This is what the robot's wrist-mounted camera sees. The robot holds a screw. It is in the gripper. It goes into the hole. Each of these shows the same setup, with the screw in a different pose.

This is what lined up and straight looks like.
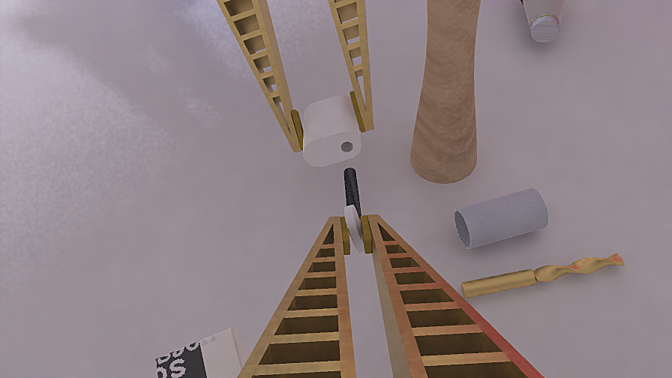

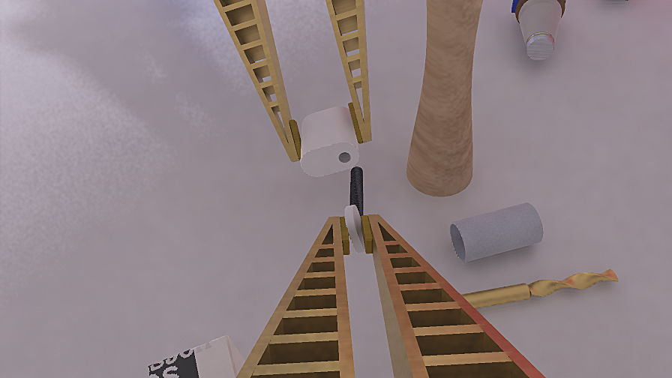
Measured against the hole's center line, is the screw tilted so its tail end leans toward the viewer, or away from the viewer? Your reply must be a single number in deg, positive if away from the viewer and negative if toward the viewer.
2
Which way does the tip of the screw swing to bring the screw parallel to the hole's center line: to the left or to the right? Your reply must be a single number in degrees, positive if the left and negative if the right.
5
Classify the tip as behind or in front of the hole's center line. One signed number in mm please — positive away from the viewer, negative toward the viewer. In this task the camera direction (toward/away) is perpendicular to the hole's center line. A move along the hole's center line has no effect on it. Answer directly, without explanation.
-3.6
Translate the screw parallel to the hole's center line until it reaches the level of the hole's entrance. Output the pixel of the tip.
(353, 149)

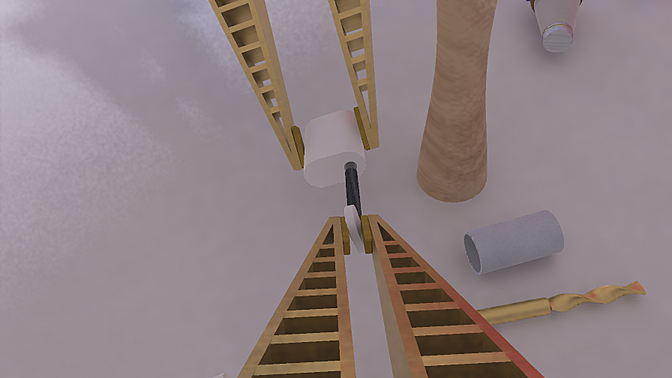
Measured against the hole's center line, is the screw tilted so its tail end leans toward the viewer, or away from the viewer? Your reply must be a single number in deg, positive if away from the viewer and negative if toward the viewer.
0
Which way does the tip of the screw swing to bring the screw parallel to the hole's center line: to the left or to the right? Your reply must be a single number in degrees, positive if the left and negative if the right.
0
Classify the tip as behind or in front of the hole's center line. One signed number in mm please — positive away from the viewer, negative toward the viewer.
0.0
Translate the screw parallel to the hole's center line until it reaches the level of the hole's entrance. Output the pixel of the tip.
(350, 167)

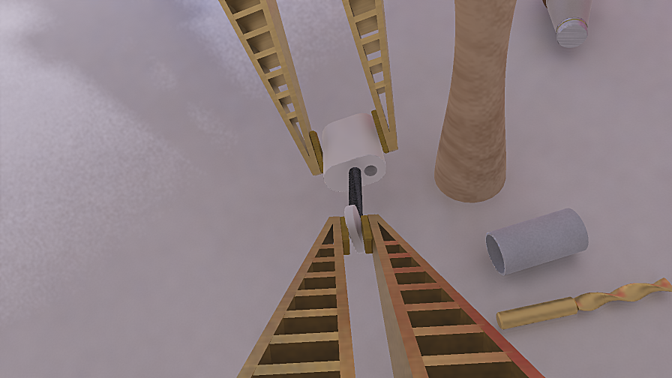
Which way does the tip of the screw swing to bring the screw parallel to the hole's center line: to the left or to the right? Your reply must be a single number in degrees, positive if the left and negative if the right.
3
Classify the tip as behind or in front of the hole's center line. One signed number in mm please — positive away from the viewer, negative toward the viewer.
-1.7
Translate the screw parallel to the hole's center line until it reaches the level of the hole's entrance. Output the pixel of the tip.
(354, 169)
